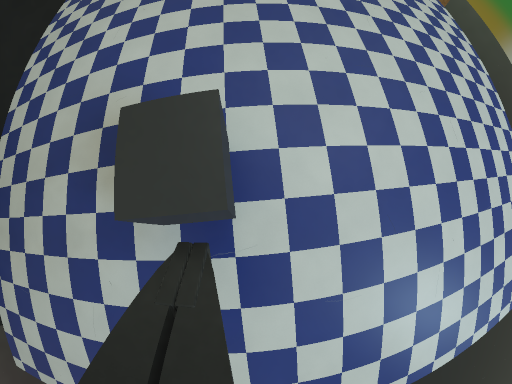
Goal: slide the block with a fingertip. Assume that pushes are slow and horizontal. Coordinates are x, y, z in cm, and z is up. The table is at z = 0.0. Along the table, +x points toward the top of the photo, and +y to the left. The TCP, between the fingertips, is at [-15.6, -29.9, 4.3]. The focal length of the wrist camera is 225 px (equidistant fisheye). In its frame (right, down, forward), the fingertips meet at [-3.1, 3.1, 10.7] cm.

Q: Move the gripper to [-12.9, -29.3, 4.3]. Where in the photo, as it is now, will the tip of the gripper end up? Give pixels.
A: [185, 199]

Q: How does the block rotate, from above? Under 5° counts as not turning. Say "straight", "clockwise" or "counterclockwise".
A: straight

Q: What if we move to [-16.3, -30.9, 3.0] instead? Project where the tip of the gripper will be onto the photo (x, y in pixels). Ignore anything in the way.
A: [217, 264]
